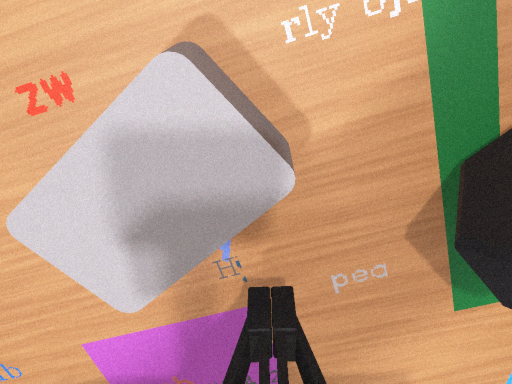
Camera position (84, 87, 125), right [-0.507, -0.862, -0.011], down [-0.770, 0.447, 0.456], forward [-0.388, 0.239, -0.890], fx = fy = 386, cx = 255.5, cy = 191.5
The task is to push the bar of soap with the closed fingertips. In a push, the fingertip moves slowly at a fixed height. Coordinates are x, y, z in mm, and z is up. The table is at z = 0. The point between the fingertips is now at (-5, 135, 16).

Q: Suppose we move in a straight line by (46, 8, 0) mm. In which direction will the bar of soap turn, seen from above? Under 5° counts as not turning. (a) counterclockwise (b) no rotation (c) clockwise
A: b
